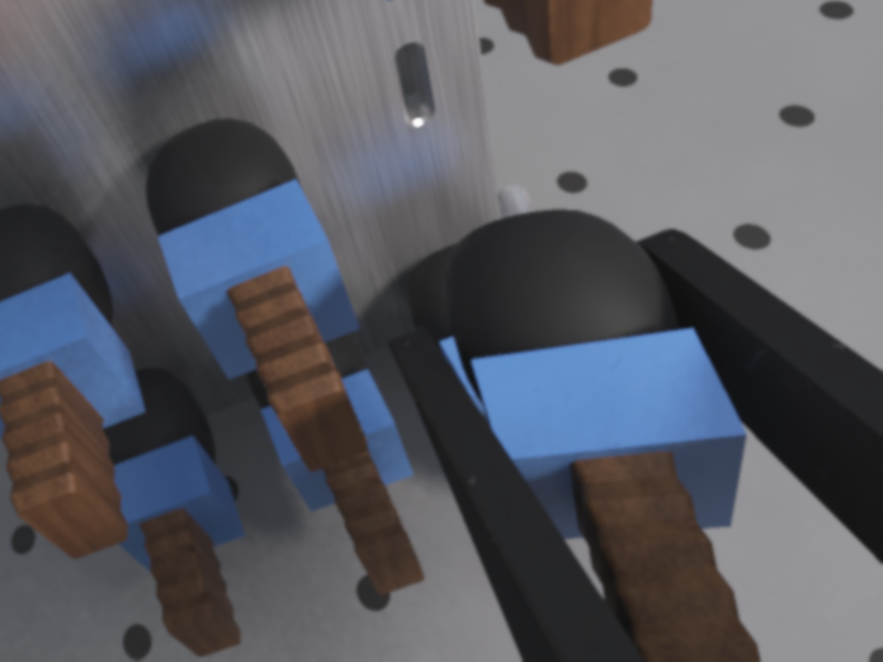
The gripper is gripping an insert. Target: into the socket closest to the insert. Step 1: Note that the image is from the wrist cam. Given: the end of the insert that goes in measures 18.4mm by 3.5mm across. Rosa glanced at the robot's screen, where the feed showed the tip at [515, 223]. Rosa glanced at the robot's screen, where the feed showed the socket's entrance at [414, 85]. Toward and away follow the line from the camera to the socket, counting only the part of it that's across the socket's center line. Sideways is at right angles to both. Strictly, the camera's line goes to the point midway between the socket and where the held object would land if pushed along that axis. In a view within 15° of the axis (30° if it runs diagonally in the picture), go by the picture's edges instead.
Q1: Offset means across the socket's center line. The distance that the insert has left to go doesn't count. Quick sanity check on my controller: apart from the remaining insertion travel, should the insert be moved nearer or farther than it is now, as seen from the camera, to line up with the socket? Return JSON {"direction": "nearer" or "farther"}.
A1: {"direction": "farther"}
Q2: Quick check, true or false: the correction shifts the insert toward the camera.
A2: False
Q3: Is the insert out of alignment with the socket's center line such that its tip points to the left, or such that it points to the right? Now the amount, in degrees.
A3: 13° right
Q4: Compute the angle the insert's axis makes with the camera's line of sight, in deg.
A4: 58
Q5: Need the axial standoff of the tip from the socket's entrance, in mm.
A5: 29.5
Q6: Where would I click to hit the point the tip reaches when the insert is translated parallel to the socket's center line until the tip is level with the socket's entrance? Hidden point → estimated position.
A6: [408, 79]
